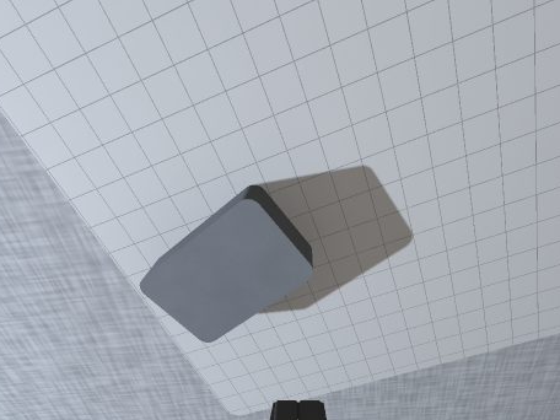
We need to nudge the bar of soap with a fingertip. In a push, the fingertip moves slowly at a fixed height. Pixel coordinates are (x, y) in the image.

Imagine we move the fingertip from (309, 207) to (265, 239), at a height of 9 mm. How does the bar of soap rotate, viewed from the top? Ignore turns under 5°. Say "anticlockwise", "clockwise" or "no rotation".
no rotation
